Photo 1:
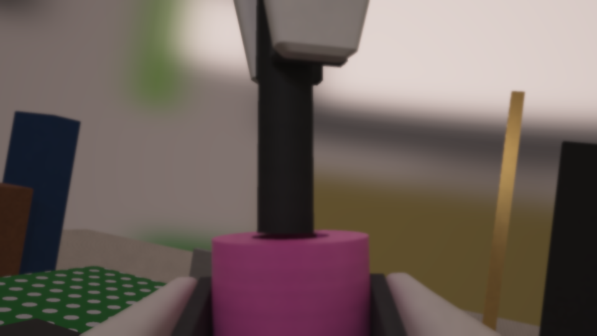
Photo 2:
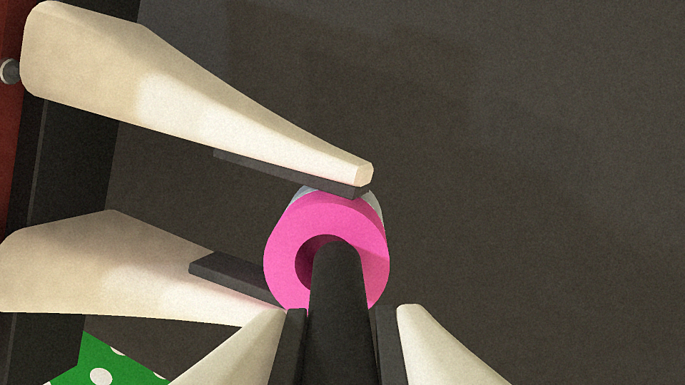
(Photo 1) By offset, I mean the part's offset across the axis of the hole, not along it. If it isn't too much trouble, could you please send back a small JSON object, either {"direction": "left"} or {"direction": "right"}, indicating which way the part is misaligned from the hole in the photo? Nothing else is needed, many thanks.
{"direction": "left"}
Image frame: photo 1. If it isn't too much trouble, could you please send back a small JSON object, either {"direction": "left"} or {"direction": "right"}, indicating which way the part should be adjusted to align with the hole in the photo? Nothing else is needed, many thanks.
{"direction": "right"}
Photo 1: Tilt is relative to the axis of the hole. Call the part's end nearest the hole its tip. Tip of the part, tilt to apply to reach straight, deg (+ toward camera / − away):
-3°
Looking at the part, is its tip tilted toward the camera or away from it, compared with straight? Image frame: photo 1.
toward
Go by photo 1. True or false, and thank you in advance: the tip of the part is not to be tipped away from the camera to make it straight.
False
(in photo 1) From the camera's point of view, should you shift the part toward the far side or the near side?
The near side
